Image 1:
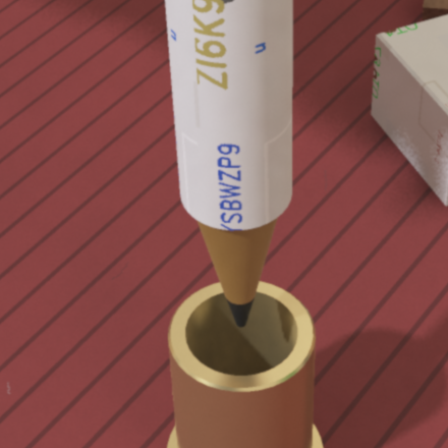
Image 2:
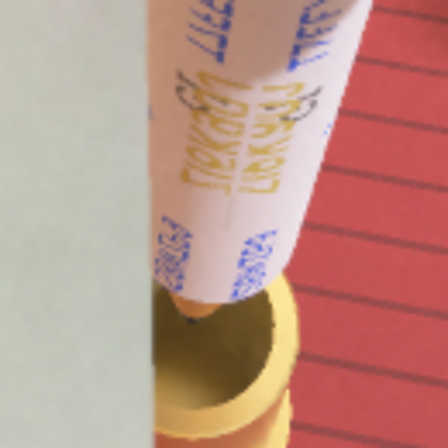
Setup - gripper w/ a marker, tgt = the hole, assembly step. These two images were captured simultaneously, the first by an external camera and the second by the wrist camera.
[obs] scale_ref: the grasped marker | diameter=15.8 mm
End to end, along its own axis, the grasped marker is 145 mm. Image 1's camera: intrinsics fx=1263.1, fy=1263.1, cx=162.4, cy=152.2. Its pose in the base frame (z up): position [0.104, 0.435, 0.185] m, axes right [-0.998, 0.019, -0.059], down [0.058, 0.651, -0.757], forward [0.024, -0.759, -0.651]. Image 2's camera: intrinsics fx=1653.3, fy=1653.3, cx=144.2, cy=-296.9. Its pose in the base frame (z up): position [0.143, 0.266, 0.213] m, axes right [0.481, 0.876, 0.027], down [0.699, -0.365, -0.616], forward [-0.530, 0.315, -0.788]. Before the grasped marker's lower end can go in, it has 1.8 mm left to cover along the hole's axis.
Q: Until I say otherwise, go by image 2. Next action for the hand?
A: It's lined up and straight, so push it straight in.
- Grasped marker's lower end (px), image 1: [241, 323]
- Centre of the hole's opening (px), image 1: [241, 331]
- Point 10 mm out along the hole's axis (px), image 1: [240, 287]
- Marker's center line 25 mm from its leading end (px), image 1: [236, 208]
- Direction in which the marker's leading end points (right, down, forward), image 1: [0.07, 0.75, 0.66]
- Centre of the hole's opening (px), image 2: [191, 322]
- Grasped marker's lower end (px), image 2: [191, 317]
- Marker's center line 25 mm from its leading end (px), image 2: [209, 230]
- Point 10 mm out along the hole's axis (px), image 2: [196, 290]
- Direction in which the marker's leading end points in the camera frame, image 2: [-0.04, 0.62, 0.79]
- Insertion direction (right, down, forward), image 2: [-0.03, 0.62, 0.79]
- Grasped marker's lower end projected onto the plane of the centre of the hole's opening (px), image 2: [191, 322]
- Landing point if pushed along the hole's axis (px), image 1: [241, 331]
